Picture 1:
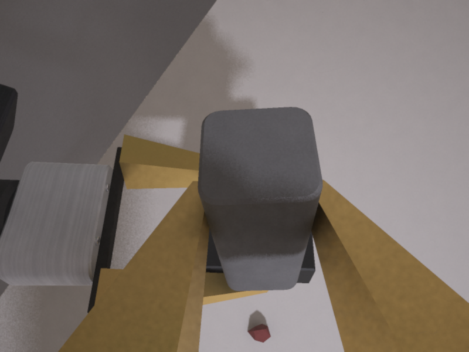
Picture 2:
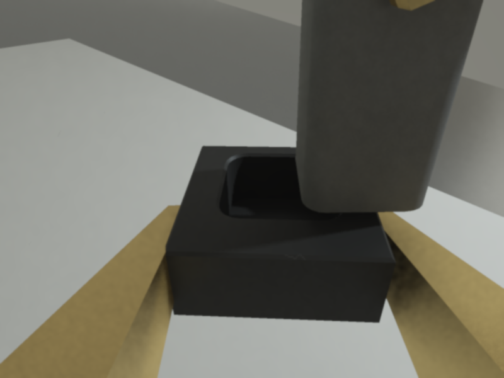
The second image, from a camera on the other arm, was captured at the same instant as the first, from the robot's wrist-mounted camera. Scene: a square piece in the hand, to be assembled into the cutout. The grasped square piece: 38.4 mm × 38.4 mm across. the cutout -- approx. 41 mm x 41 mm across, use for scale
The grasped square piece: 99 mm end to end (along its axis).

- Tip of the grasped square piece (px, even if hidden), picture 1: (260, 256)
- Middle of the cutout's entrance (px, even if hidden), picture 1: (264, 217)
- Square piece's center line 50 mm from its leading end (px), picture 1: (259, 216)
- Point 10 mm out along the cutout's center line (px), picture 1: (264, 209)
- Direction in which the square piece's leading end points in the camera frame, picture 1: [0.07, 0.55, 0.83]
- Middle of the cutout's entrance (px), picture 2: (280, 182)
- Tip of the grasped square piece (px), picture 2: (353, 179)
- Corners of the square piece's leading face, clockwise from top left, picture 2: (297, 154), (390, 152), (423, 211), (306, 213)
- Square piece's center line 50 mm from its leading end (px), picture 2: (376, 27)
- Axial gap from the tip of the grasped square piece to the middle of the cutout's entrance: 0.31 cm
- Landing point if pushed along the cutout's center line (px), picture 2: (352, 186)
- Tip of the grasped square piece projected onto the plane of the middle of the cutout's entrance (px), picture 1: (260, 257)
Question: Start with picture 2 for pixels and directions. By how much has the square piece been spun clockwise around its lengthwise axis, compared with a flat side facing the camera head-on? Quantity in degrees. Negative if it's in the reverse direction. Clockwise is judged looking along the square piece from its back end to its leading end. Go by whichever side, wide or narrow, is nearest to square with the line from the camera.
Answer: -16
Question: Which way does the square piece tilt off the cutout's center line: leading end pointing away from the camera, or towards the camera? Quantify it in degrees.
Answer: Away, 2°
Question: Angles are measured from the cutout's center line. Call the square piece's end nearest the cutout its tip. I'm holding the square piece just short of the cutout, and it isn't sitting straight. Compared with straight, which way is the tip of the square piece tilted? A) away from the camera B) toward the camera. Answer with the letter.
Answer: A
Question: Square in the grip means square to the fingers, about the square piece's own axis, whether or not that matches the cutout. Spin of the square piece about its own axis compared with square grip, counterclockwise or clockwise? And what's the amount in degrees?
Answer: 0°
